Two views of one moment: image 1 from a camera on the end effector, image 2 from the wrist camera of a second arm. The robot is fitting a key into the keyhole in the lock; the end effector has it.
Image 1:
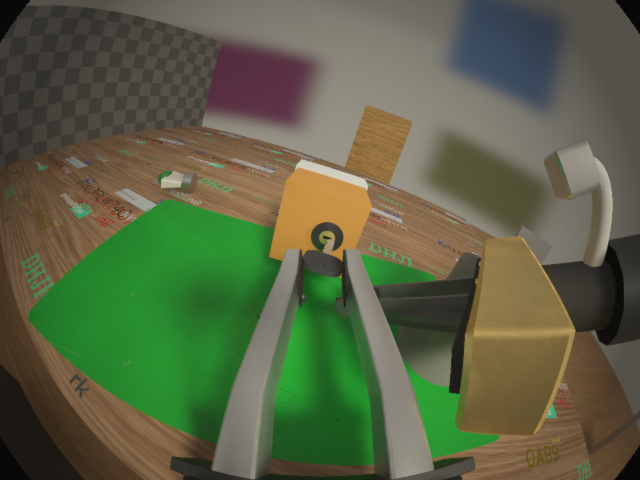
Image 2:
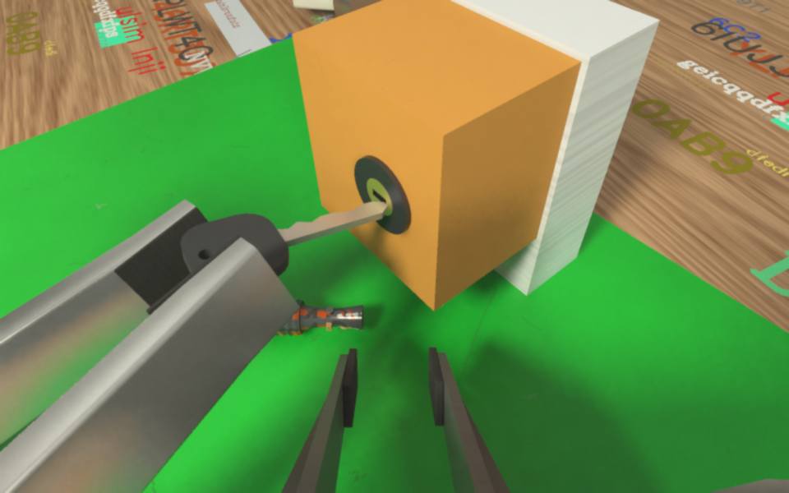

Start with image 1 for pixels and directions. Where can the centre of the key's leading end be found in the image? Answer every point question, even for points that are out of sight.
(330, 240)
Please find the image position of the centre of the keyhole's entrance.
(327, 237)
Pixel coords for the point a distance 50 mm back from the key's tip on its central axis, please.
(321, 265)
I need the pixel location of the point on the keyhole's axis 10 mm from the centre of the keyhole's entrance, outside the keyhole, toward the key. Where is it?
(326, 244)
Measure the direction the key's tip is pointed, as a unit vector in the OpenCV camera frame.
[0.13, -0.28, 0.95]
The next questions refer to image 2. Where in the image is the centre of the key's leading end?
(385, 207)
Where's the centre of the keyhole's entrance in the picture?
(379, 197)
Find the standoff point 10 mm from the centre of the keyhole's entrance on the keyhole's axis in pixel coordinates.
(352, 212)
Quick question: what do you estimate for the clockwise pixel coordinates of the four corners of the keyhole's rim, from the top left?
(372, 188), (386, 199), (386, 206), (373, 194)
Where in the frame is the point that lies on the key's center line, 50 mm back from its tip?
(217, 256)
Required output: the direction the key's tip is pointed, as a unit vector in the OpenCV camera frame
[0.84, -0.28, 0.46]
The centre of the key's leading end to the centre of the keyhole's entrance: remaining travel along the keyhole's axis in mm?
0 mm
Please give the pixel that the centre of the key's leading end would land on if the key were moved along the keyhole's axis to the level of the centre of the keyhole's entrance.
(386, 206)
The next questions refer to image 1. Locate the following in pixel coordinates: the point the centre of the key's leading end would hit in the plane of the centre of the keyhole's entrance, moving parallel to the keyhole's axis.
(330, 240)
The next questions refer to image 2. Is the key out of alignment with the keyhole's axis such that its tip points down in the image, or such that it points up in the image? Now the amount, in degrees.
down, 12°
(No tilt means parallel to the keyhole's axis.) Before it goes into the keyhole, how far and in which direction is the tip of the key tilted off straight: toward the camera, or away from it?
3° away from the camera
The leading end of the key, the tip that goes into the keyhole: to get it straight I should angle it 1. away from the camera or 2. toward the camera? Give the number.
2
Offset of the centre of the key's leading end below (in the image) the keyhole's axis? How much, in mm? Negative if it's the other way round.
3
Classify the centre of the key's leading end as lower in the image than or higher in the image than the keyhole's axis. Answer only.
lower
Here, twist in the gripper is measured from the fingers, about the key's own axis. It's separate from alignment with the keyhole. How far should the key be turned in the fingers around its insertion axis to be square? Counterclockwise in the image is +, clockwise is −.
17°
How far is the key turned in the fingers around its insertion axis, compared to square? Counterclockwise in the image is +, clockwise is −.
-17°
